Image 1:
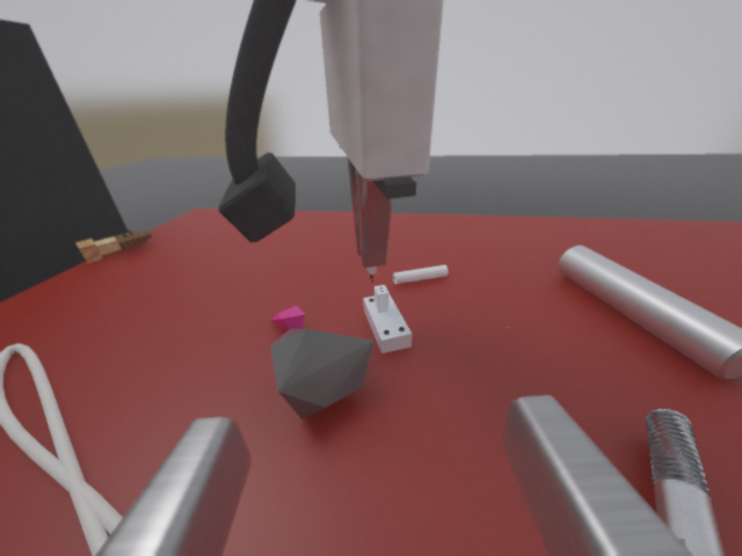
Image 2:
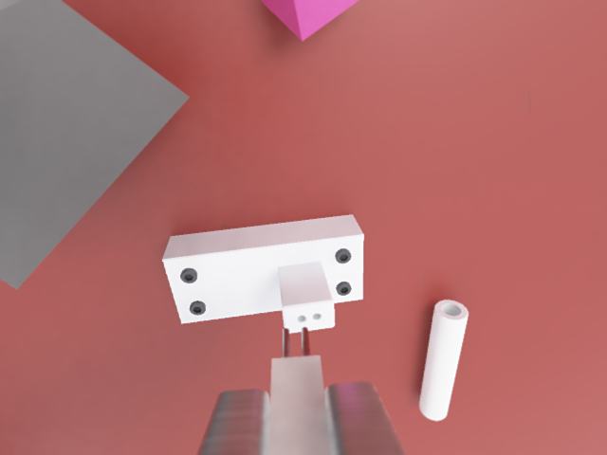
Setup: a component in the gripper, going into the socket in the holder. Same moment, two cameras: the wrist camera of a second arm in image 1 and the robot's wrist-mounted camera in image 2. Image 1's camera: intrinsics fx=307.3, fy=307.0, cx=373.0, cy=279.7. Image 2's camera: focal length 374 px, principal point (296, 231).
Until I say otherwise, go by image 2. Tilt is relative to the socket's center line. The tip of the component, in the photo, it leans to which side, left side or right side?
right

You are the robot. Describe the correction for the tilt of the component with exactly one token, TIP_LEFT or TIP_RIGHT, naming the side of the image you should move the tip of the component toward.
TIP_LEFT

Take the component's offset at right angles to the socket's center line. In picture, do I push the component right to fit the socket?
Yes

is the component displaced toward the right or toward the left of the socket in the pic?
toward the left

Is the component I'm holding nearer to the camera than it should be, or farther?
It's nearer than it should be.

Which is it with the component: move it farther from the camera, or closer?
Move it farther from the camera, 8.1 mm.

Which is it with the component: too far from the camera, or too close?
Too close to the camera, 8.1 mm.
